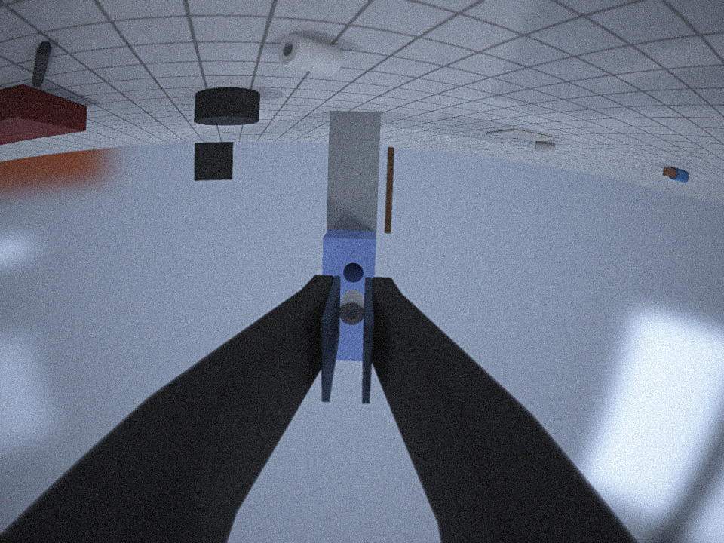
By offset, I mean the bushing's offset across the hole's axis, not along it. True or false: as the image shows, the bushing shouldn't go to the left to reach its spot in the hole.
False
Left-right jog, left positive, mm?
1 mm
